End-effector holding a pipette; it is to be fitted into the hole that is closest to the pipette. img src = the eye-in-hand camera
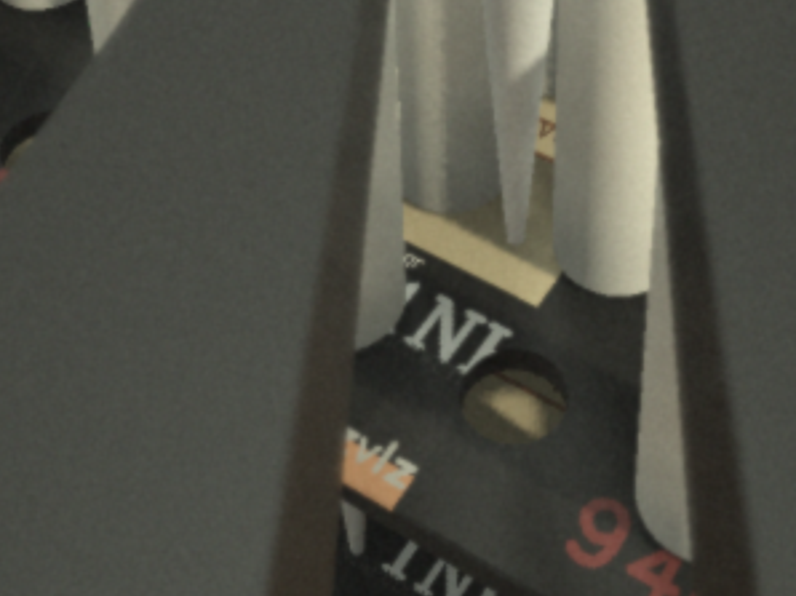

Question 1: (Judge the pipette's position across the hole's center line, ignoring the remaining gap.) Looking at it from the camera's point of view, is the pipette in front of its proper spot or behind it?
behind
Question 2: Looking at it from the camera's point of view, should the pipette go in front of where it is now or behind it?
front
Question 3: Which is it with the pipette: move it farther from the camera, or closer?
Move it closer to the camera, 1.0 mm.
